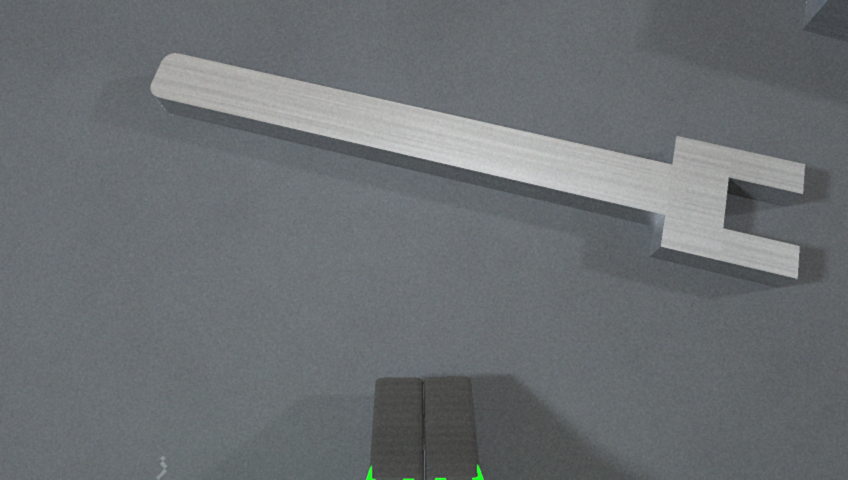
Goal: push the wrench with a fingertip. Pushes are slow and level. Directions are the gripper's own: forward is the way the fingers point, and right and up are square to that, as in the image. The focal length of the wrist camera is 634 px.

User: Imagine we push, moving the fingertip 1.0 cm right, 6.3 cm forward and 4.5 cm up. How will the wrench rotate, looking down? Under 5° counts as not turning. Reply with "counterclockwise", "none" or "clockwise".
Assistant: clockwise

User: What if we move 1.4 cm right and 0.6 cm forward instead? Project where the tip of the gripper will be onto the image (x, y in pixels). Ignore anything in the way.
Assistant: (487, 369)

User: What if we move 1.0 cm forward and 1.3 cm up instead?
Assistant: (422, 312)

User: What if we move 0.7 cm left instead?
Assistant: (390, 391)
